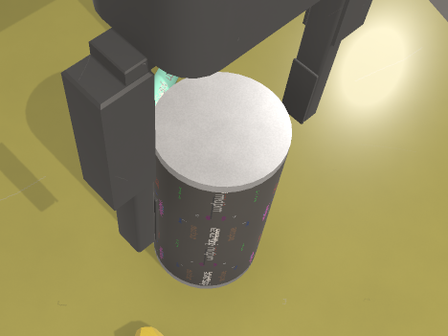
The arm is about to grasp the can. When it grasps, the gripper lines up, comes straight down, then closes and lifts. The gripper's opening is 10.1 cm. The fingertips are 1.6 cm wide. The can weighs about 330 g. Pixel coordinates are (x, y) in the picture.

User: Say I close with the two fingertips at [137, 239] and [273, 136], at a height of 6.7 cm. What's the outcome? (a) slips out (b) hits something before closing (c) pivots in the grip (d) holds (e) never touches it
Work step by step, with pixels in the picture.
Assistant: Way in: clear.
The fingers overlap it by 5.5 cm from their tips.
Width at the pads: 6.5 cm
Once gripped, the pads press on it head-on.
Weight: about 330 g
Center of mass: [211, 192], 0.2 cm horizontally from the middle of where it's gripped
The pads can hold that.
Answer: d
